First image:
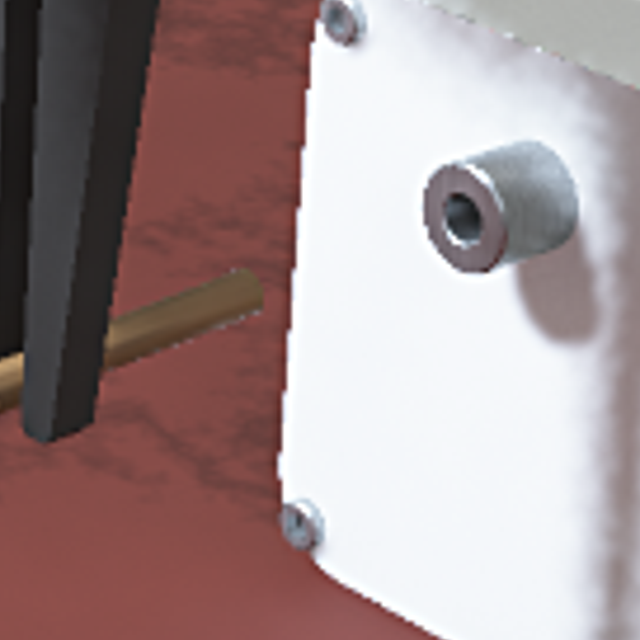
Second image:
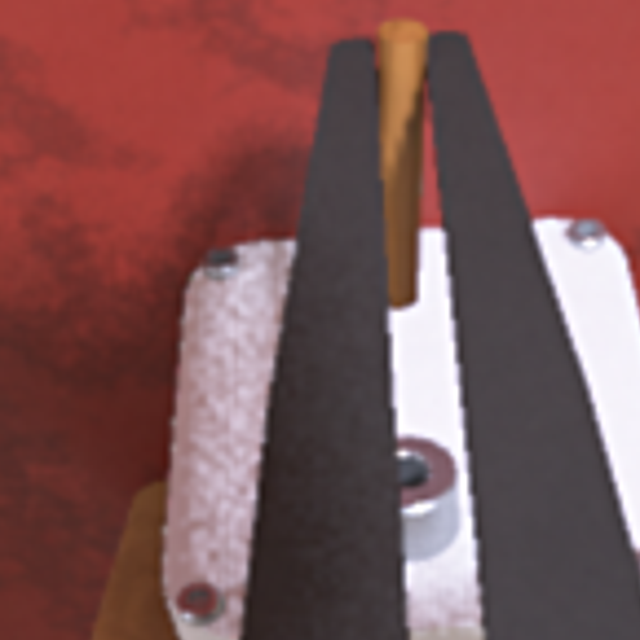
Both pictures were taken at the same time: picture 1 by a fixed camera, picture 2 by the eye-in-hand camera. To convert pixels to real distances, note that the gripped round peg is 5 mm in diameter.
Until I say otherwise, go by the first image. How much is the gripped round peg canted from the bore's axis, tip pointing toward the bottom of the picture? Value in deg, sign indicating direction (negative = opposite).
-2

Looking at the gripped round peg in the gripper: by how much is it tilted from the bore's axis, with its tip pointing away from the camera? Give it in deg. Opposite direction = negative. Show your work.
Tip at (249, 291)
30 mm back along its center line: (22, 379)
If it were straight, that would be at (37, 360)
The difference has a component of 22.7 px further from the camera
At about 6.0 px/mm, that's 22.7 / 6.0 = 3.8 mm
Its tail end leans asin(3.8 / 30) = 7° that way, so its tip points nearer to the camera
Answer: -7
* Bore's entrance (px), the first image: (462, 219)
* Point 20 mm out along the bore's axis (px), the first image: (336, 260)
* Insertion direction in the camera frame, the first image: [0.74, -0.14, 0.66]
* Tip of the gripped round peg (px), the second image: (397, 296)
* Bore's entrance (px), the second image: (407, 471)
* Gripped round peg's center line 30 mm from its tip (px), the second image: (401, 73)
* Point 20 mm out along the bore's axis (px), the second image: (397, 371)
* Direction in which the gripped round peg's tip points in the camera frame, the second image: [-0.01, 0.90, 0.44]
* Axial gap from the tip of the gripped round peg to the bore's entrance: 32.2 mm
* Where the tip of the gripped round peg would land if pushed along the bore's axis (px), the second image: (413, 466)
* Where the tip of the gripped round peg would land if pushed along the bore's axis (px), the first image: (456, 223)
